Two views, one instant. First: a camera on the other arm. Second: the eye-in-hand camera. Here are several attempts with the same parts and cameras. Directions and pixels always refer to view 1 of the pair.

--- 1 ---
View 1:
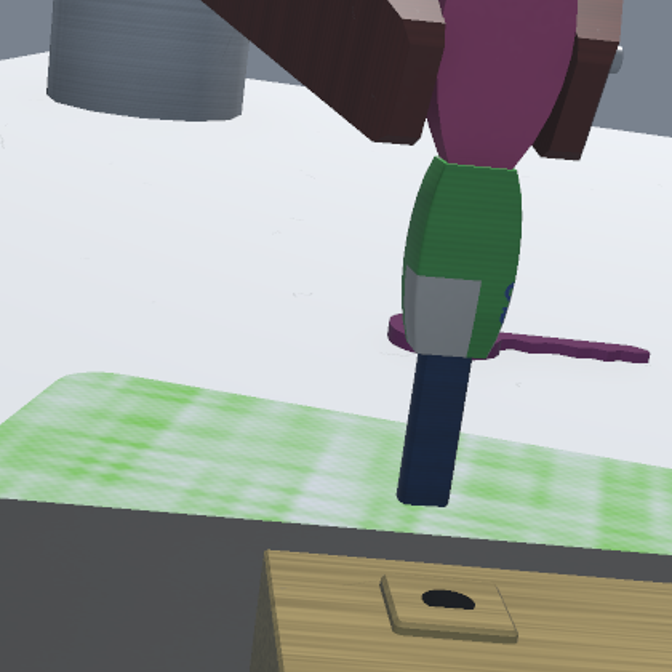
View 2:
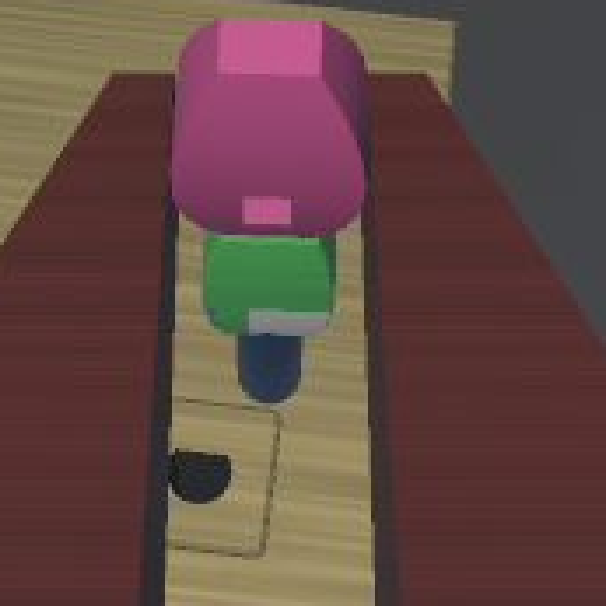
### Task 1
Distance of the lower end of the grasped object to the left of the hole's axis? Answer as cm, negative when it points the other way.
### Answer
0.37
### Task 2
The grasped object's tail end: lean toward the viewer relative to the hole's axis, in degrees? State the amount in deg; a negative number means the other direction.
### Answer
0
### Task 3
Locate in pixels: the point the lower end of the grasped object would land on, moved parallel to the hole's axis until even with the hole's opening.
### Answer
[404, 617]
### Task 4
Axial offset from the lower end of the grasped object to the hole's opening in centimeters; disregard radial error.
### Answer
1.12 cm

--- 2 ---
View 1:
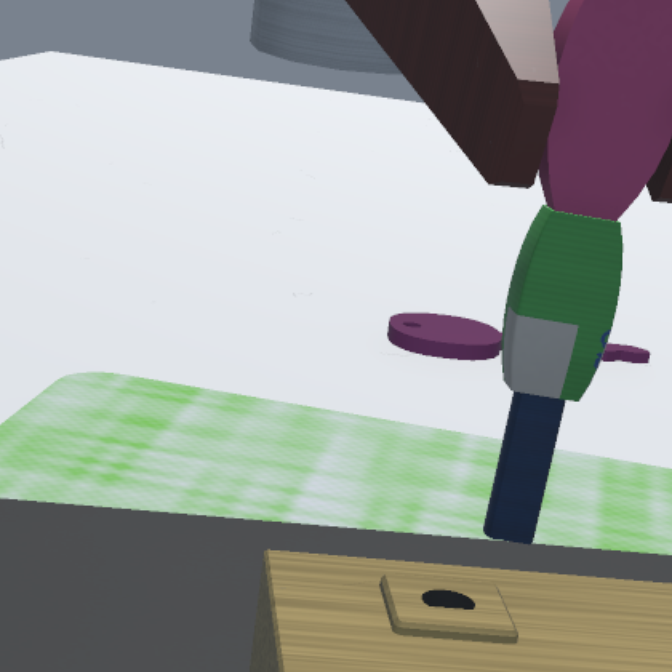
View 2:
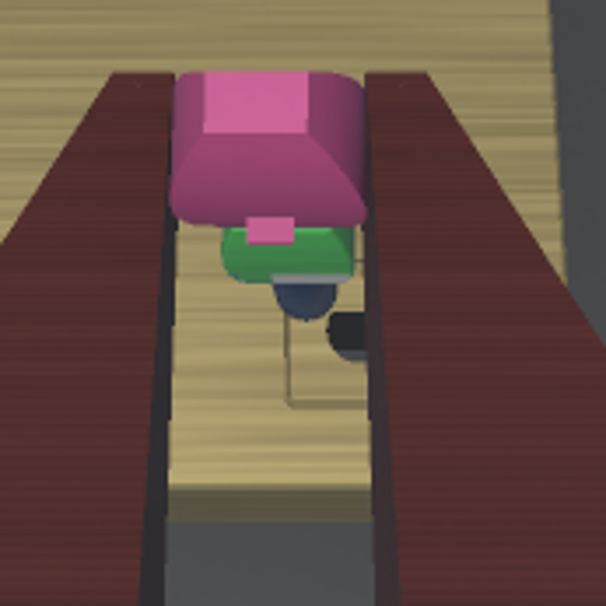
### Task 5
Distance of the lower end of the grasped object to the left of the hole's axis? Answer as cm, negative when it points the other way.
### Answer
-0.43
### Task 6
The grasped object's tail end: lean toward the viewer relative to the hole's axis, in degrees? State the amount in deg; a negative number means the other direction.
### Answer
-4
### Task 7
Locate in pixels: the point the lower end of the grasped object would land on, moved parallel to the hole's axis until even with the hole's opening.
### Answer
[494, 610]
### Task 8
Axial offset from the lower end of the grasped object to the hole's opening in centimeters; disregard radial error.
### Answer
0.73 cm

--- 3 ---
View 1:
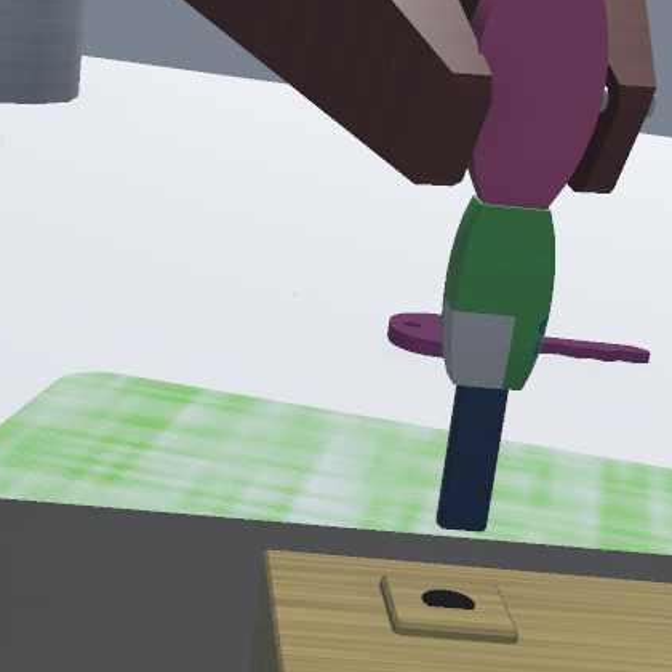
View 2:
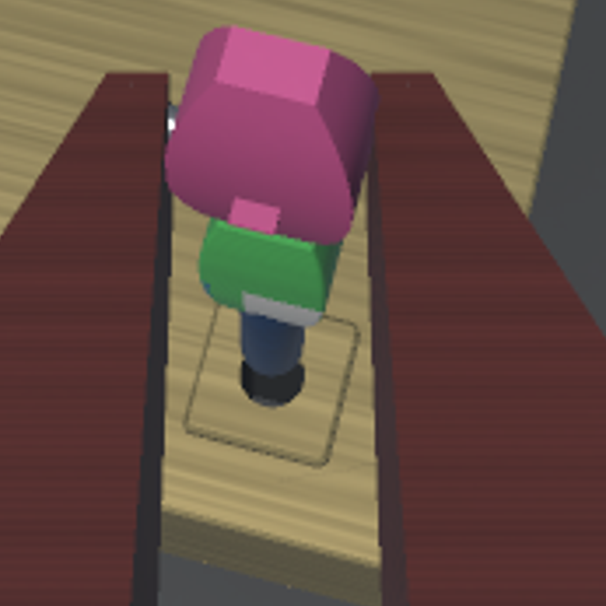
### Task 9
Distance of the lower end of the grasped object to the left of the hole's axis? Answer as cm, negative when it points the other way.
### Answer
0.00
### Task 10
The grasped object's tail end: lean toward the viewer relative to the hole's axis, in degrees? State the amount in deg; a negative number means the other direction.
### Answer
0
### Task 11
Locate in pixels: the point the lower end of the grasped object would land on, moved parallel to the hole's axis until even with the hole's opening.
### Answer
[448, 601]
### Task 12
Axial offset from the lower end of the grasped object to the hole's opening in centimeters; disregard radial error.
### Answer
0.76 cm
